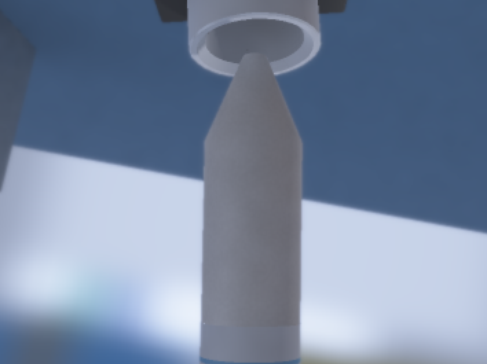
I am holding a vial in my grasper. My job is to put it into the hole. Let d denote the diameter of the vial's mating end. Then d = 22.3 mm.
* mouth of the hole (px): (255, 49)
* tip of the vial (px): (254, 57)
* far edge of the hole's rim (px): (256, 71)
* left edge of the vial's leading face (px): (242, 57)
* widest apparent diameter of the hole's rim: 99 px
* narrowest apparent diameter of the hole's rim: 48 px
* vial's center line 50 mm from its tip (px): (251, 274)
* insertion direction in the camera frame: [-0.06, -0.98, 0.17]
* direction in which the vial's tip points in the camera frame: [0.01, -1.00, 0.07]
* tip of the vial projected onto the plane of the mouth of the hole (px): (254, 49)
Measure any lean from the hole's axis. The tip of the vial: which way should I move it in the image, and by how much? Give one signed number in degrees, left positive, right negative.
4°
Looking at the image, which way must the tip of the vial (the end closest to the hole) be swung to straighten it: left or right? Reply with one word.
left
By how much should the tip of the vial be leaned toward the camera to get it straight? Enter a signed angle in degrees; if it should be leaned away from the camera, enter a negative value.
-6°
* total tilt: 7 degrees
